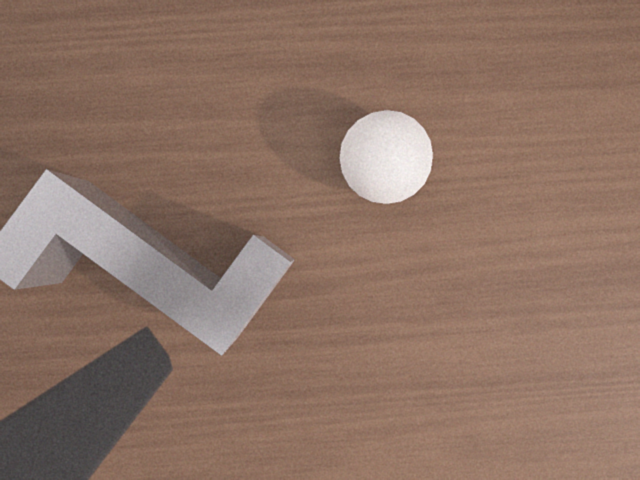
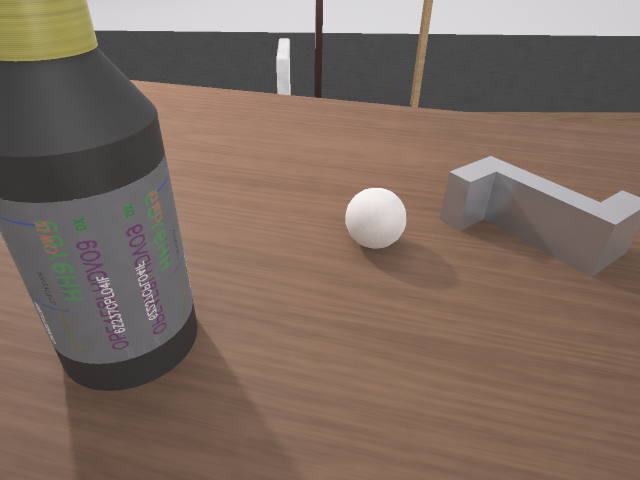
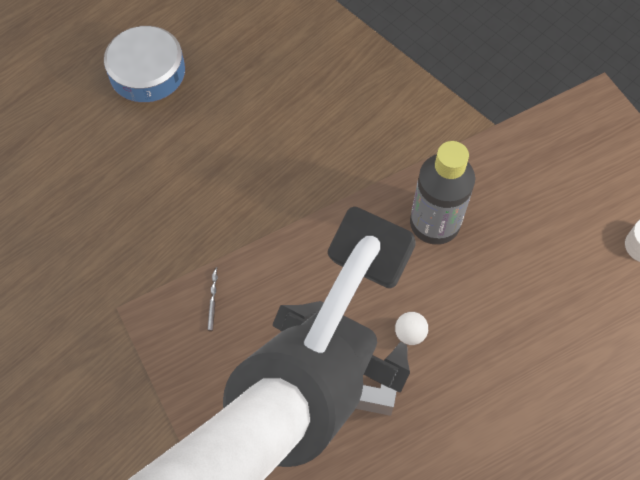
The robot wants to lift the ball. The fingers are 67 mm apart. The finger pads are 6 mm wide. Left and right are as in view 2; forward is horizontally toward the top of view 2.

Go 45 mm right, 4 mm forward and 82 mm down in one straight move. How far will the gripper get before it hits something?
All the way
